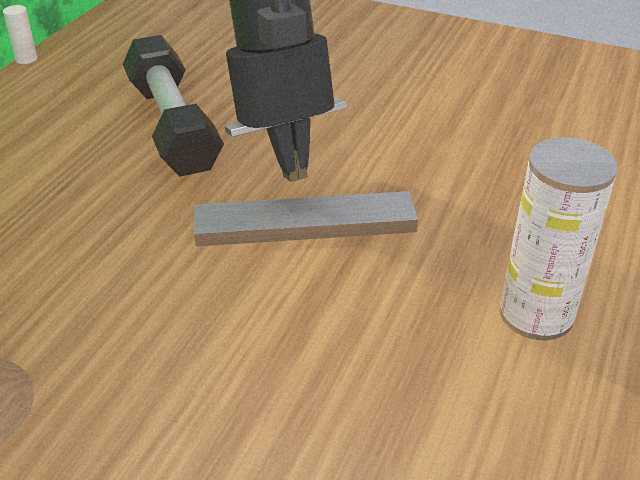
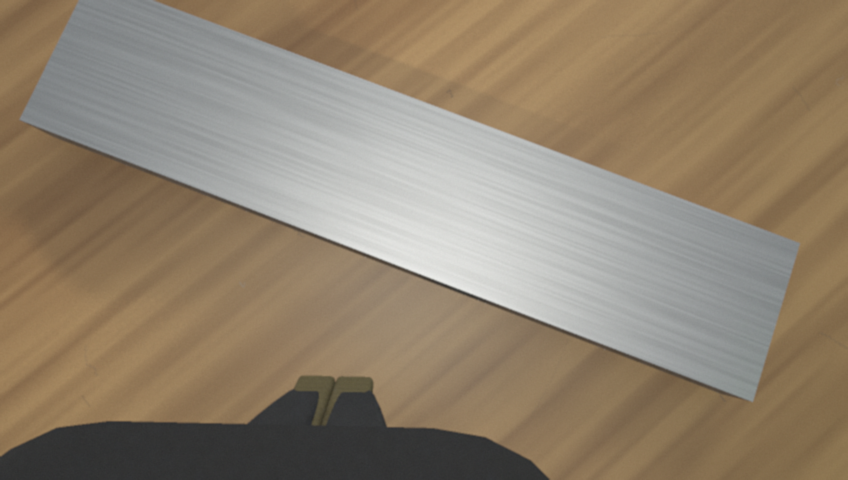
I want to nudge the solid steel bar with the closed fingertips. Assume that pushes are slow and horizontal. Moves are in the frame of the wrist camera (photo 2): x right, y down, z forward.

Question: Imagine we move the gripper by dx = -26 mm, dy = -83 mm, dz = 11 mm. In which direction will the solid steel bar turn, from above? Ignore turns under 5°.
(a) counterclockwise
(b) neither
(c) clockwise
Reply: c

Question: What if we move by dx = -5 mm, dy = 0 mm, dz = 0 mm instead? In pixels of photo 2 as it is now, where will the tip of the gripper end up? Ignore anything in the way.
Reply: [315, 411]
